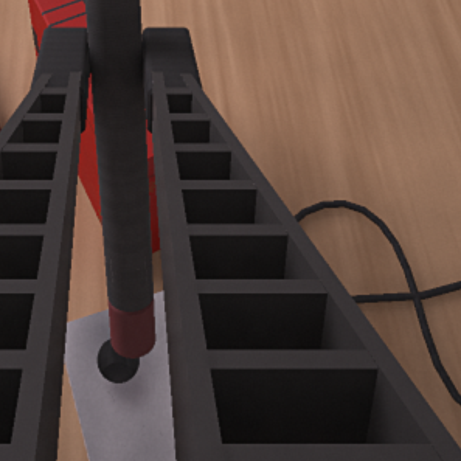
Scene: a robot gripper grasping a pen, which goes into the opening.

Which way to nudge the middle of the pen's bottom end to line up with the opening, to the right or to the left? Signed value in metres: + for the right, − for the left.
-0.0033
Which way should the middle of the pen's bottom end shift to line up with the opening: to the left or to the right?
left
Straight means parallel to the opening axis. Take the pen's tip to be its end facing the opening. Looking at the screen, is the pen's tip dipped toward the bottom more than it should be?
Yes
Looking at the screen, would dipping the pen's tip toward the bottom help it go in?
No
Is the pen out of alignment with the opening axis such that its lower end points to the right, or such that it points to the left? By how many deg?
3° right
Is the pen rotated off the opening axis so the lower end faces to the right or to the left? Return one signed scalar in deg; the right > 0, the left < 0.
3
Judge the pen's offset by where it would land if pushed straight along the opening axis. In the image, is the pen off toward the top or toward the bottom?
Bottom
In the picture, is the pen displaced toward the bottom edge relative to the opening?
Yes
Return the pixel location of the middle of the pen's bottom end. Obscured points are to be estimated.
(133, 342)
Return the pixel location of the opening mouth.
(118, 359)
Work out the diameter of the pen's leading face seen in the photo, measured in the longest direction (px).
36
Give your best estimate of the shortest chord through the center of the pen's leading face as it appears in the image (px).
29
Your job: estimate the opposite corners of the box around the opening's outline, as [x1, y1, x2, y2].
[97, 336, 139, 383]
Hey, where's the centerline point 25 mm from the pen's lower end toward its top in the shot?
(128, 253)
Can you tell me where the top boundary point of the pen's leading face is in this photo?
(133, 328)
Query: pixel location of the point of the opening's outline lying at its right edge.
(139, 359)
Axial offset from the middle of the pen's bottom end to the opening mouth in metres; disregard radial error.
Hard to tell from nearly end-on: probably 0.0180 to 0.0390 m. A look from the side would settle it.
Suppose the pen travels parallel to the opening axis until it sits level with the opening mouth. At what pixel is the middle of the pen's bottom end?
(131, 367)
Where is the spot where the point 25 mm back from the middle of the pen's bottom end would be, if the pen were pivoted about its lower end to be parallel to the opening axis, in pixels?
(135, 306)
